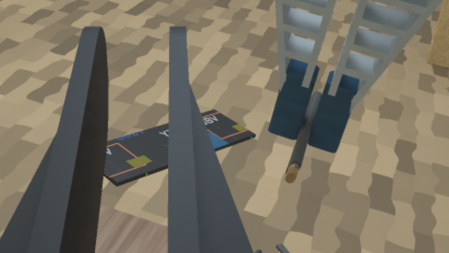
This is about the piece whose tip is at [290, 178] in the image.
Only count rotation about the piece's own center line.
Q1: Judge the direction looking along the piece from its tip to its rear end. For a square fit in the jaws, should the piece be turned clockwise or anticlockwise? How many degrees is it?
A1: anticlockwise, 13 deg
